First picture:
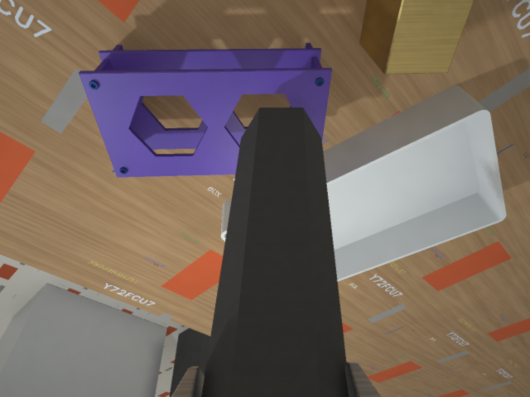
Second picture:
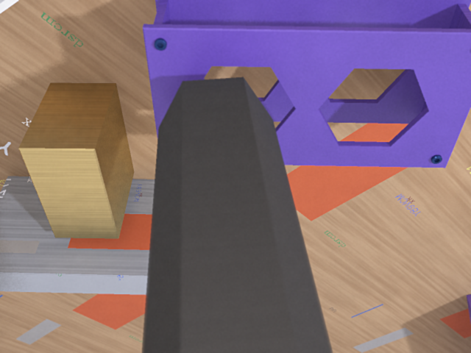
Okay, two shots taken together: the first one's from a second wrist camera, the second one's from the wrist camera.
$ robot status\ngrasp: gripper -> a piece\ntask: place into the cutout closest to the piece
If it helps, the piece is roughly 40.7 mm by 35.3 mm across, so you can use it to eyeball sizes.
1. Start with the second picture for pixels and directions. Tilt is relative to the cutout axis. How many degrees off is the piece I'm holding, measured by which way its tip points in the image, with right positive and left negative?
-5°
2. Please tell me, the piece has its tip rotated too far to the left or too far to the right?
Too far to the left.
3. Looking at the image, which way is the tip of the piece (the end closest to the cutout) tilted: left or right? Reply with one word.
left
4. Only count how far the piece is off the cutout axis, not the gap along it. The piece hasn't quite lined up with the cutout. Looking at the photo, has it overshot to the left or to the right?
It has overshot to the left.
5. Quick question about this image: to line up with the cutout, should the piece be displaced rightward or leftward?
It should be displaced rightward.
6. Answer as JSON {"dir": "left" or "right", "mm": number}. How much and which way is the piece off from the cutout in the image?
{"dir": "left", "mm": 8.7}
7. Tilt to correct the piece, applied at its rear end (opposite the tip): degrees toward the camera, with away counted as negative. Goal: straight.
-6°
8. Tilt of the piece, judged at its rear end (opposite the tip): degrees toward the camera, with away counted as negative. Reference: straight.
6°
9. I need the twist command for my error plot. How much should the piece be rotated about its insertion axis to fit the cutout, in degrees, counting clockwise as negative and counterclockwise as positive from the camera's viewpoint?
-2°
